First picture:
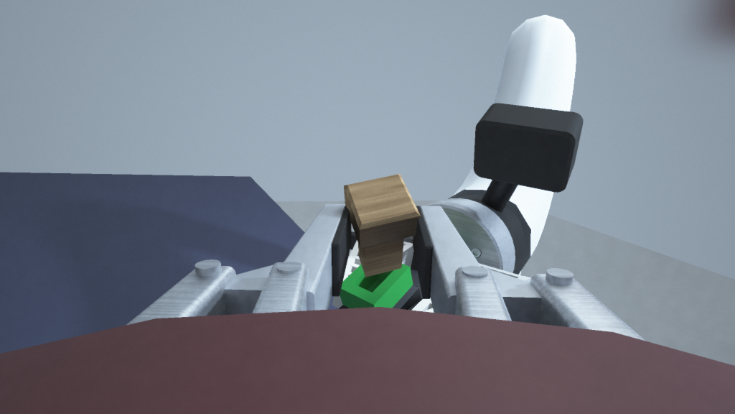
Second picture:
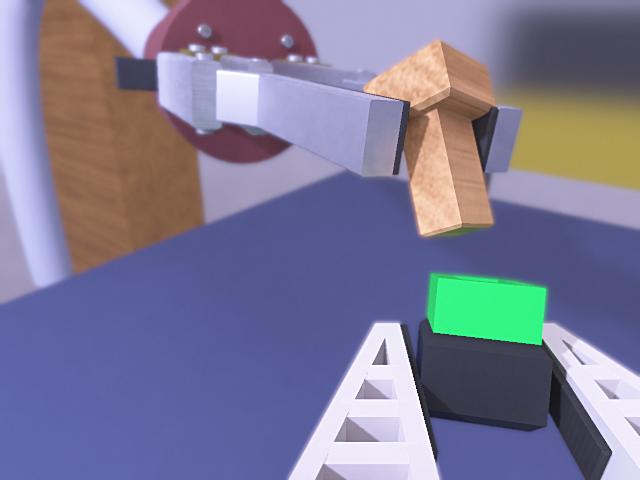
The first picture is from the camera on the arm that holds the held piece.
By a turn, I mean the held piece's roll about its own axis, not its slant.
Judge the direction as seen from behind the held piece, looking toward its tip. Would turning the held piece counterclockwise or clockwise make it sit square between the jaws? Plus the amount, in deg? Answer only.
Clockwise, 18°
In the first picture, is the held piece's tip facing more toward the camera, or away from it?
Away
